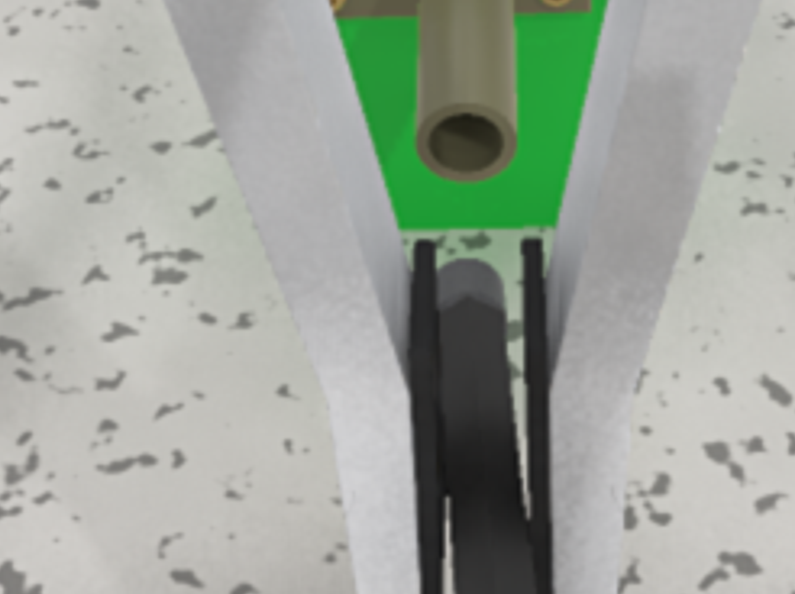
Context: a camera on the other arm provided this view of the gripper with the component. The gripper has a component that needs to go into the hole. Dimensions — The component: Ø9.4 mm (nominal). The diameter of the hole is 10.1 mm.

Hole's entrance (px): (466, 143)
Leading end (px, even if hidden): (465, 286)
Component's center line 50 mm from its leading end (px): (487, 524)
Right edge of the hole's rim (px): (504, 143)
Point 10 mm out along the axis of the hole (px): (466, 191)
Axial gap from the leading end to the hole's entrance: 28 mm
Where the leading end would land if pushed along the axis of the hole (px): (466, 143)
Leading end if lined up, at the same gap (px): (465, 286)
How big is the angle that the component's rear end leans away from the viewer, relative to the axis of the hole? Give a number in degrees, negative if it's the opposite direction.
-12
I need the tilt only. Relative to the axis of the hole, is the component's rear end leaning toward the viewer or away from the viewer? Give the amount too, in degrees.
Toward, 12 degrees
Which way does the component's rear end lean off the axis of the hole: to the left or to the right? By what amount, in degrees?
Right, 3 degrees
